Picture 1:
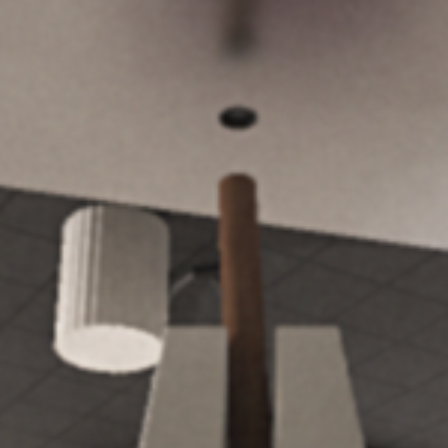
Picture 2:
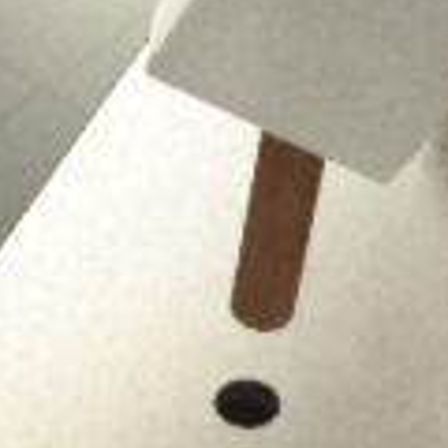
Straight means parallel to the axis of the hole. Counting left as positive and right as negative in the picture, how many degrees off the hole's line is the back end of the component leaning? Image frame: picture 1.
-2°

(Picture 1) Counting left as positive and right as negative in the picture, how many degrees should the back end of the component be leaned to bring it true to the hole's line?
2°

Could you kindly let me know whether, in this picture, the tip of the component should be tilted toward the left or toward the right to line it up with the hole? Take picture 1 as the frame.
The tip should be tilted toward the right.

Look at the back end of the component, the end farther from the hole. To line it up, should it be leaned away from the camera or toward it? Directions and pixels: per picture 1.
Away

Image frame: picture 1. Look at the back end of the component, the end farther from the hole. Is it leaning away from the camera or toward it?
Toward it

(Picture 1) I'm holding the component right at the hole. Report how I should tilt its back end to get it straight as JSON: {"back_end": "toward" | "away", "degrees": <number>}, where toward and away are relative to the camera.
{"back_end": "away", "degrees": 4}
